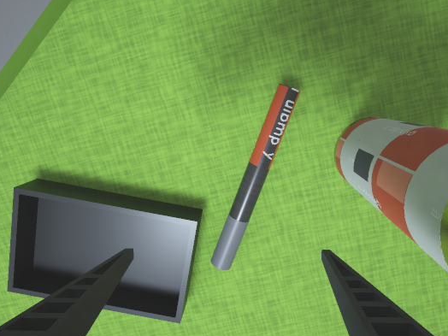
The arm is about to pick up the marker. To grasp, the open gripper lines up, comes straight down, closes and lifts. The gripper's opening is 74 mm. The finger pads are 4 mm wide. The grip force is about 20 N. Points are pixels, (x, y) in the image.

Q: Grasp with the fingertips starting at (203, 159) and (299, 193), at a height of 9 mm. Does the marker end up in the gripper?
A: Yes
